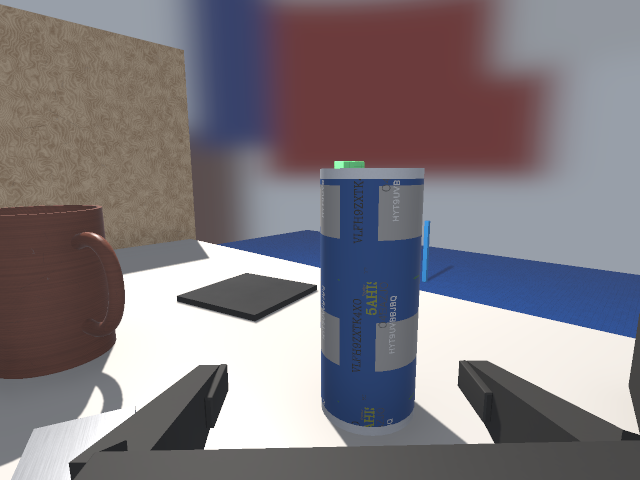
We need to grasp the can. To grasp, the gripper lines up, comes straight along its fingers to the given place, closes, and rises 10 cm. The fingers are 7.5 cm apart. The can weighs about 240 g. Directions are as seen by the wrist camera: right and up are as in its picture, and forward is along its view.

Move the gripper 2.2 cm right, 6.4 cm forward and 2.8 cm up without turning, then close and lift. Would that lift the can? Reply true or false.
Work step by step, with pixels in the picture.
Open fingertips: (304, 273) and (455, 271)
Their height above the table: 8.3 cm
Way in: clear.
The fingers overlap it by 1.0 cm from their tips.
They meet a corner or a slope.
That's too steep for friction to hold.
Answer: false
